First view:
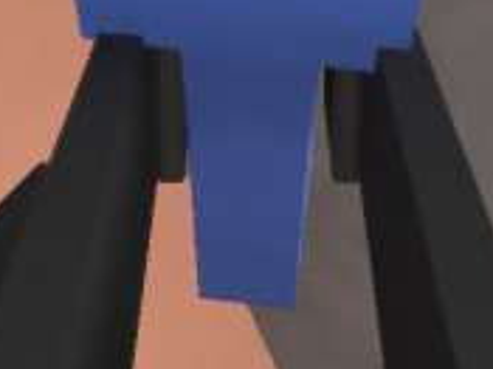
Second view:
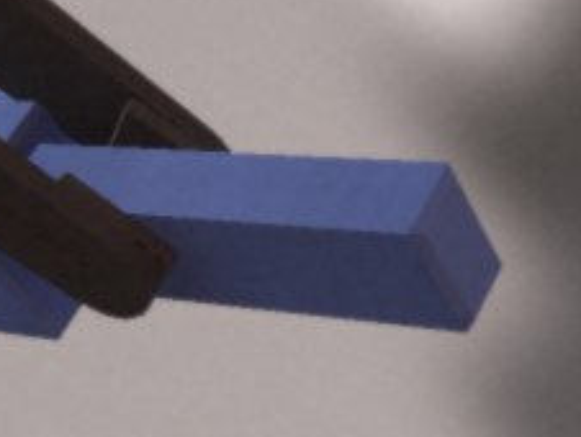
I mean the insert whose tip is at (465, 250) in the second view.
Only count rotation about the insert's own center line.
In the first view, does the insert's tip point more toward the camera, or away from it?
Away
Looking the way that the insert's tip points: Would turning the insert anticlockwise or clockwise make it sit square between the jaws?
Anticlockwise
